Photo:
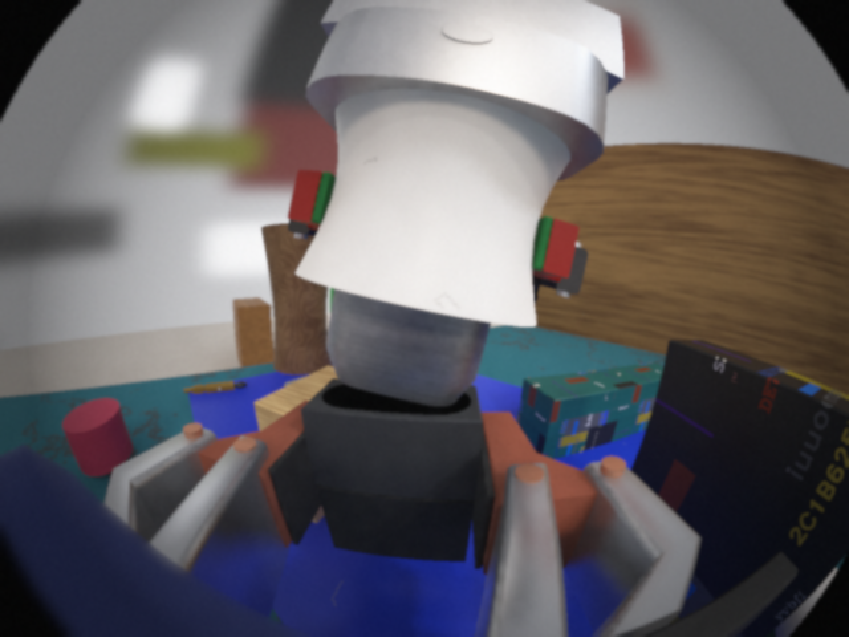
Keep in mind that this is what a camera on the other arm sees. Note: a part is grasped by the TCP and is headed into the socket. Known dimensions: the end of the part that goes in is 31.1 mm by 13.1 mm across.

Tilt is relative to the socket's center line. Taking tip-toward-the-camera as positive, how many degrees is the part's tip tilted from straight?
-3 degrees

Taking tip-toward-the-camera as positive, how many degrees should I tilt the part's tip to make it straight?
3 degrees

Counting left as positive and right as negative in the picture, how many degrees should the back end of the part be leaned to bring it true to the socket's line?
12°

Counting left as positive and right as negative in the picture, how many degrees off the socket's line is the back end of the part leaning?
-12°
